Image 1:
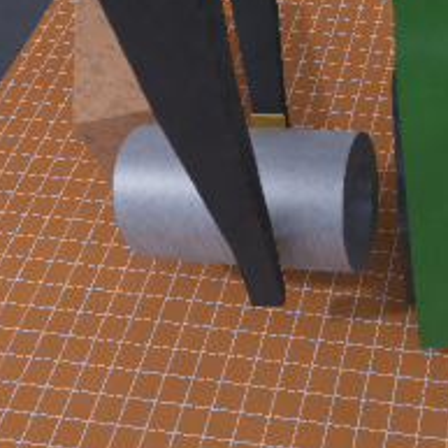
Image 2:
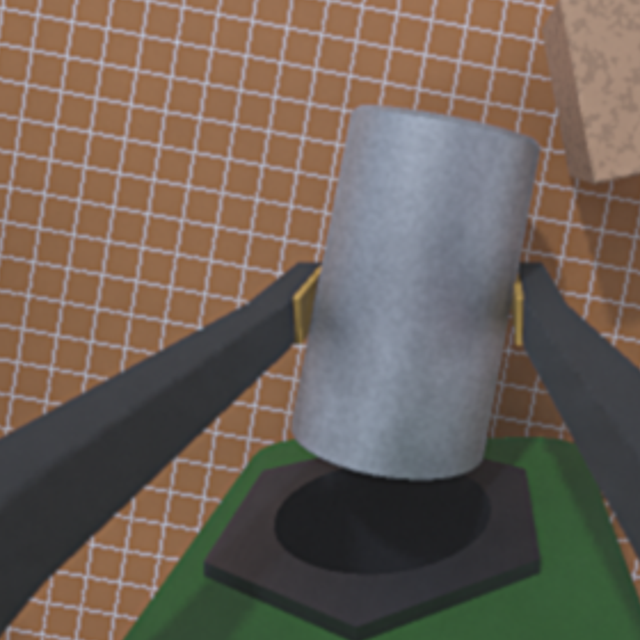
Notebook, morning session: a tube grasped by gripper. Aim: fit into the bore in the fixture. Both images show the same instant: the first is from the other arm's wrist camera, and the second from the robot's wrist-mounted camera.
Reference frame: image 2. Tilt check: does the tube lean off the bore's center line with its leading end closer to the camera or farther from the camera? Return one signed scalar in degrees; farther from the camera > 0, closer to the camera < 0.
-2.7
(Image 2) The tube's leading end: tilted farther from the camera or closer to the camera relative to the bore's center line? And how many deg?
closer, 2.7 degrees
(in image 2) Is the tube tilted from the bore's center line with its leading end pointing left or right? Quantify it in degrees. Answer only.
left, 11.3 degrees
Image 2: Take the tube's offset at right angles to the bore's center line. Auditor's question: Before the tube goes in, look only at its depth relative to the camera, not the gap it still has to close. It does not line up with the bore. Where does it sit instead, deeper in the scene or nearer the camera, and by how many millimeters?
Deeper in the scene, 8 mm
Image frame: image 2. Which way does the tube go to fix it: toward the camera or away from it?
Toward the camera, 8 mm.
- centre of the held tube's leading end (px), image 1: (362, 203)
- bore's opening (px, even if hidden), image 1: (400, 182)
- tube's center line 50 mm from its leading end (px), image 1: (196, 194)
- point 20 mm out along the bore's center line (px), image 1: (326, 186)
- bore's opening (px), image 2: (384, 509)
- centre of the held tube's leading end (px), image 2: (388, 435)
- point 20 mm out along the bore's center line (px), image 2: (383, 407)
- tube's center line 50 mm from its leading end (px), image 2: (434, 195)
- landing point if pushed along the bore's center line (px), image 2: (389, 489)
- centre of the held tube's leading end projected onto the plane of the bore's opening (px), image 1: (401, 201)
